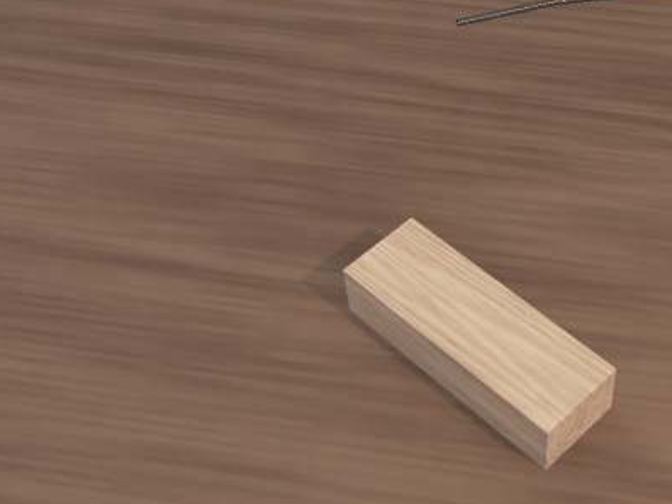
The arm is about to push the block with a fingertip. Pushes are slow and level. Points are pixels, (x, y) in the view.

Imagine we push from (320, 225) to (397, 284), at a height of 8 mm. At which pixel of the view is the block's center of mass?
(475, 338)

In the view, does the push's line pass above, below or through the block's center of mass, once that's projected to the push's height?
Through it

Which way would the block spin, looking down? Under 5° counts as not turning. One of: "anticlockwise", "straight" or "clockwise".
straight
